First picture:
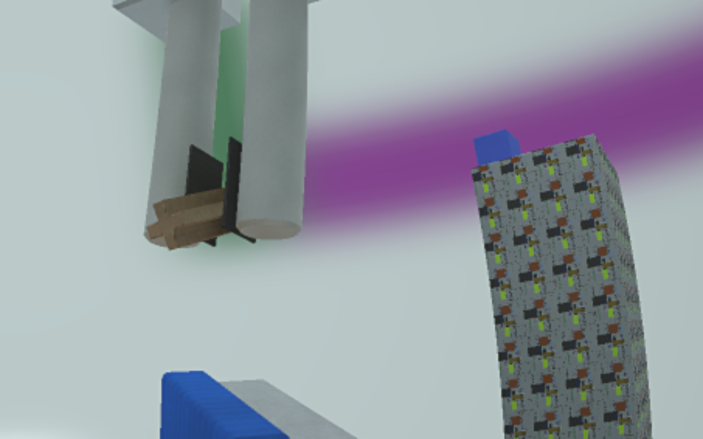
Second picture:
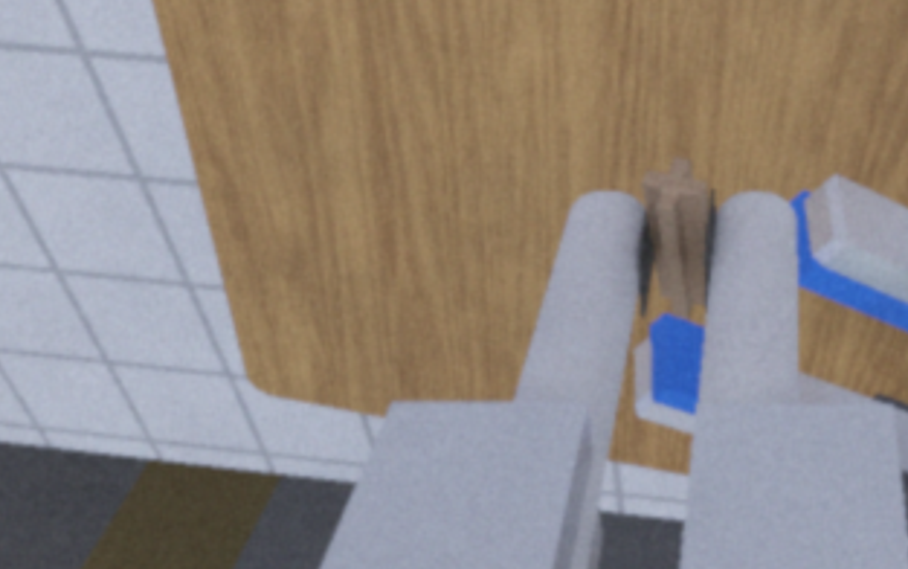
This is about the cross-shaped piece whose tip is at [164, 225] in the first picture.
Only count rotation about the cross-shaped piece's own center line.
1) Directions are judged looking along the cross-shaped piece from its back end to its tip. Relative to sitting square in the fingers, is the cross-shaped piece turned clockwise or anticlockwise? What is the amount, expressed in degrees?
13.5 degrees clockwise

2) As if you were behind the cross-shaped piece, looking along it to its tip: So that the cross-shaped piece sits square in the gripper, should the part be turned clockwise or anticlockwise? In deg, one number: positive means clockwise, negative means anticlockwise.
-13.5

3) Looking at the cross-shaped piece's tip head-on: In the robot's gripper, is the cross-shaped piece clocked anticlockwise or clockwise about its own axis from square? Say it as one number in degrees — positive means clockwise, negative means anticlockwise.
-13.5
